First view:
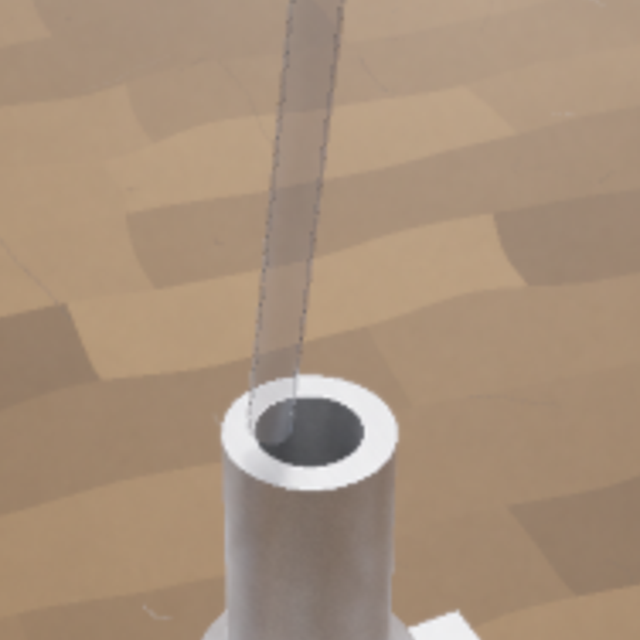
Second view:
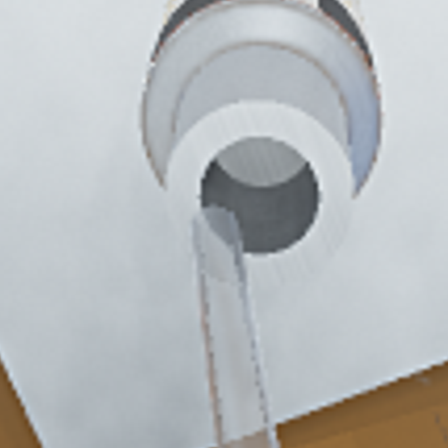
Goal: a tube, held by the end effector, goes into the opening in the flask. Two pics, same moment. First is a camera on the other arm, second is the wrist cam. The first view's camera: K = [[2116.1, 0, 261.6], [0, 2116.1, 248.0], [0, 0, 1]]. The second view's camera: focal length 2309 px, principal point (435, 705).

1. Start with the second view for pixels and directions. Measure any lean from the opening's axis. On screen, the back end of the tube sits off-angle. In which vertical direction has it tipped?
Down

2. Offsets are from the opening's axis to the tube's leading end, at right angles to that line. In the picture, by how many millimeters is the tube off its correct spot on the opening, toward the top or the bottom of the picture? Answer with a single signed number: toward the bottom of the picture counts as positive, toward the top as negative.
+2.5 mm

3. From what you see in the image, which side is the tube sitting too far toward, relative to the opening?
The left

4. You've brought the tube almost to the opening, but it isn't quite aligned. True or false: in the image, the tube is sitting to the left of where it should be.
True

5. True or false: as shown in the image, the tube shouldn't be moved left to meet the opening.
True

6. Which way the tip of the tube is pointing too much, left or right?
It points too much to the left.

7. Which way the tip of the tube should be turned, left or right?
It should be turned to the right.

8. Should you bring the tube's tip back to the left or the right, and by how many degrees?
The right, 4°
